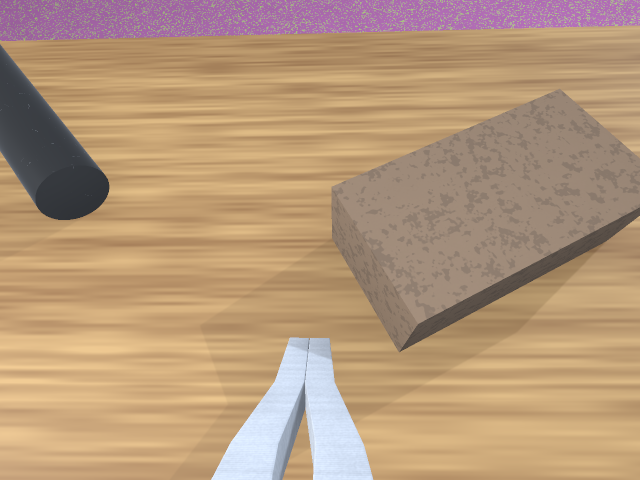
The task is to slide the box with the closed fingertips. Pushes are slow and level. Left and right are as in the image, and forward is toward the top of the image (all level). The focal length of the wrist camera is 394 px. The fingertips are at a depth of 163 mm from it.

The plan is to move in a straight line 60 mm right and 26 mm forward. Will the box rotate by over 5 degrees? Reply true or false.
true

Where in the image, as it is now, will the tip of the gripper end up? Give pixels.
(446, 289)

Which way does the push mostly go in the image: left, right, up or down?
right

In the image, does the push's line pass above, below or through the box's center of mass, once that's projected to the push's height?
Below it
